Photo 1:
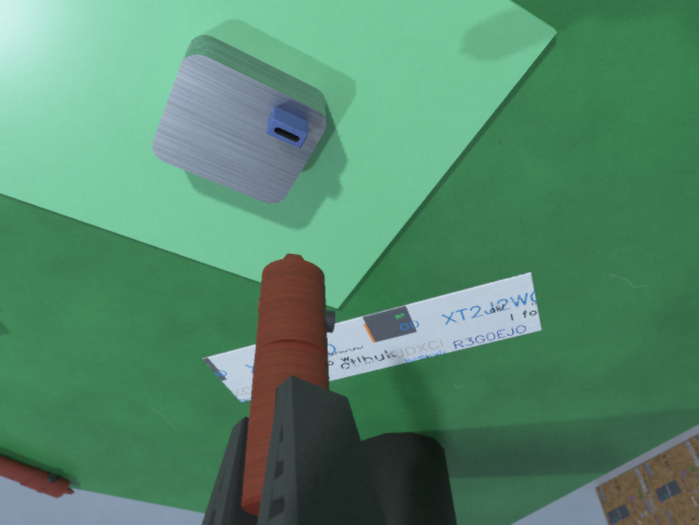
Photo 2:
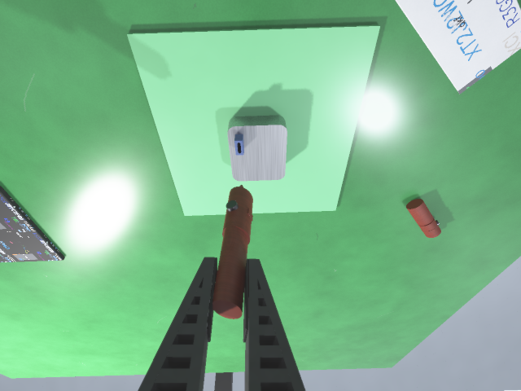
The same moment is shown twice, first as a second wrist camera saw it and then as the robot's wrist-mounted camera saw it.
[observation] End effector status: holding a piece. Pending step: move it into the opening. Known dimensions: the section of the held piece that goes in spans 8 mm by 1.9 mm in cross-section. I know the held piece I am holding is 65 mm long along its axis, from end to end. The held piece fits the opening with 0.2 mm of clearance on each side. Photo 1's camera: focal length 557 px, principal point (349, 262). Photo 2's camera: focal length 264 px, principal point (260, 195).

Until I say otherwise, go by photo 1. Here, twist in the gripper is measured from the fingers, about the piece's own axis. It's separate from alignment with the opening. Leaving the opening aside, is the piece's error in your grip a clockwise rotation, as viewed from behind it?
No
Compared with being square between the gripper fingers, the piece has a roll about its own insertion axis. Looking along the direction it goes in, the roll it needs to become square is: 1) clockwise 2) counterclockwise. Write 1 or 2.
1
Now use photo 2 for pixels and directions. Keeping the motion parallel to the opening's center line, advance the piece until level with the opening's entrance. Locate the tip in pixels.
(244, 139)
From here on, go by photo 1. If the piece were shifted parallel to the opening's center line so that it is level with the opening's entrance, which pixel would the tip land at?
(299, 152)
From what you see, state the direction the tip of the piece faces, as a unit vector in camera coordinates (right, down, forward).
[-0.06, -0.65, 0.76]
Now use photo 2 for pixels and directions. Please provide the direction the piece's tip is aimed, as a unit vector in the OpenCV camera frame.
[0.03, -0.68, 0.73]
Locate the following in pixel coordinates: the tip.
(242, 187)
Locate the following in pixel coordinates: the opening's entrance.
(239, 148)
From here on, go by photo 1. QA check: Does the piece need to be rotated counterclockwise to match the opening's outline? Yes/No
No
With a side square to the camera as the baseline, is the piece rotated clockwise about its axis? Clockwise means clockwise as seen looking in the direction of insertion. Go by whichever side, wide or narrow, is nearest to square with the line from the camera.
Yes
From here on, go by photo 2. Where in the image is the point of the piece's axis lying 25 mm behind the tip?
(238, 223)
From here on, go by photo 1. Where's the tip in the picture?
(294, 255)
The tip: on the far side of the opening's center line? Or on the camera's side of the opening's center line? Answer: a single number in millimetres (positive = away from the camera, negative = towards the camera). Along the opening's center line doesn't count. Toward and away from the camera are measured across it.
6
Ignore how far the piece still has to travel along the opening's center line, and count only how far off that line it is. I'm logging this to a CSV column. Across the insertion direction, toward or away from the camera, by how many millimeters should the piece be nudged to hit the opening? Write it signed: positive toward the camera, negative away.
6
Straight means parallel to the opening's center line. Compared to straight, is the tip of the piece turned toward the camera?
No
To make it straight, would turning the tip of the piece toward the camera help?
Yes
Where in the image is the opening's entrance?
(286, 134)
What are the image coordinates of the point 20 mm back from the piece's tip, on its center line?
(292, 311)
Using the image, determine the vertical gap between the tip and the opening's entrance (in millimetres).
48
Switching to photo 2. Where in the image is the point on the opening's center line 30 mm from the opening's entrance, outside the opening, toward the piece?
(237, 175)
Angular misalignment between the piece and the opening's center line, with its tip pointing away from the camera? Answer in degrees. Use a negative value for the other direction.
-1
